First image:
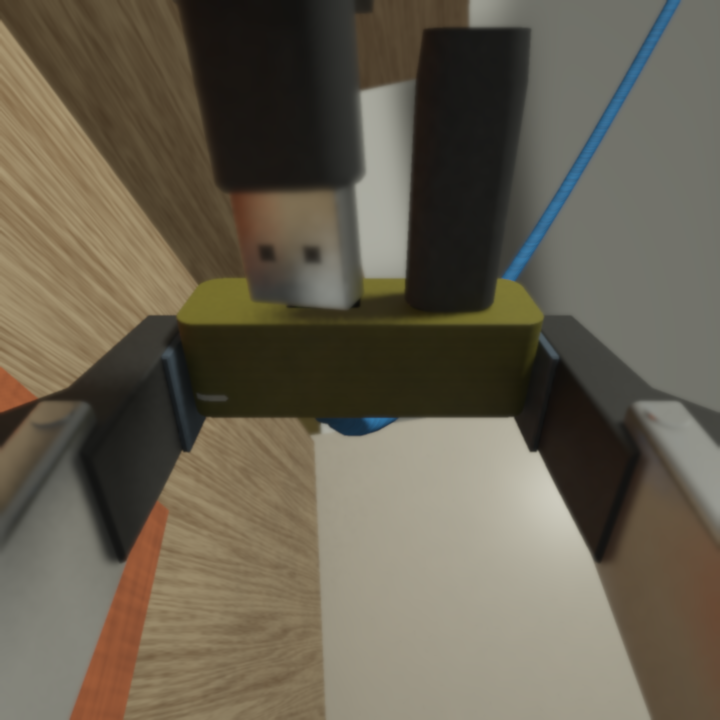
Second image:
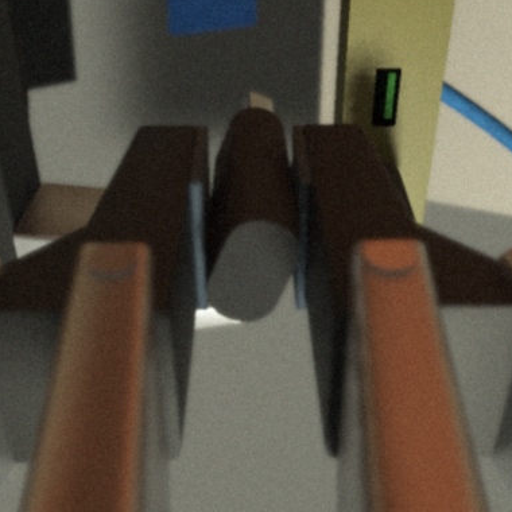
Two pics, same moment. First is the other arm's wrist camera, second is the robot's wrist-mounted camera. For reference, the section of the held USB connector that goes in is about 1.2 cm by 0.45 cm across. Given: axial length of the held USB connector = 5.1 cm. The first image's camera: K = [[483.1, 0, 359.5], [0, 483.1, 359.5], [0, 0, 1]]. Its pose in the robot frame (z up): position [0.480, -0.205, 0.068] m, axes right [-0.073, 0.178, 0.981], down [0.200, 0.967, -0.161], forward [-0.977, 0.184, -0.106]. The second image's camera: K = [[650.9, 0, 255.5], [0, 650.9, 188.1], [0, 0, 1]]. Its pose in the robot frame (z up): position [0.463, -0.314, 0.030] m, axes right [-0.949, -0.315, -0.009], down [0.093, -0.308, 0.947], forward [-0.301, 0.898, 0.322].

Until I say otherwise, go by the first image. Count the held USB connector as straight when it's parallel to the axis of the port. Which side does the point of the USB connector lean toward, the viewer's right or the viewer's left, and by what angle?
The viewer's right, 4°

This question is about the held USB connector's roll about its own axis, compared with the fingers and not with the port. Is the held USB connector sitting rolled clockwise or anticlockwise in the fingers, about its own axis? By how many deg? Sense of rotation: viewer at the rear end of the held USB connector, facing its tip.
22° clockwise

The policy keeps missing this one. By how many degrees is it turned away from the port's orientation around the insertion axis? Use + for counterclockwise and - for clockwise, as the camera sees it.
-22°

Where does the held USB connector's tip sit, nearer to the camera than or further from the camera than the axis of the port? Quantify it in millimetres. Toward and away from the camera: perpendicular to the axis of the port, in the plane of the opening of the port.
26.9 mm nearer

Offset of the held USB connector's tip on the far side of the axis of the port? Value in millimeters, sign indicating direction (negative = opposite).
-26.9

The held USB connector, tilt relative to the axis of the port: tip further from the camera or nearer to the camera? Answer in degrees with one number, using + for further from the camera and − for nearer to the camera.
-3
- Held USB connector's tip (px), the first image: x=306, y=298
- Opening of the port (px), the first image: x=323, y=301
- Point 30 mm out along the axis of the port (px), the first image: x=315, y=104
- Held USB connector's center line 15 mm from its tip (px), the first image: x=286, y=152
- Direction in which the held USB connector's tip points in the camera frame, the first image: [0.08, 0.88, 0.47]
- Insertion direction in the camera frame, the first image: [0.00, 0.85, 0.52]
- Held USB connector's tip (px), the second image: x=248, y=124
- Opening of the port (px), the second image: x=386, y=97
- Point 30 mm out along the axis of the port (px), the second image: x=412, y=168
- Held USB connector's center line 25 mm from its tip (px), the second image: x=249, y=180
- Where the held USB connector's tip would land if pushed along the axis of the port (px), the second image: x=251, y=98
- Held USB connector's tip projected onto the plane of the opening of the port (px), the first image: x=312, y=392
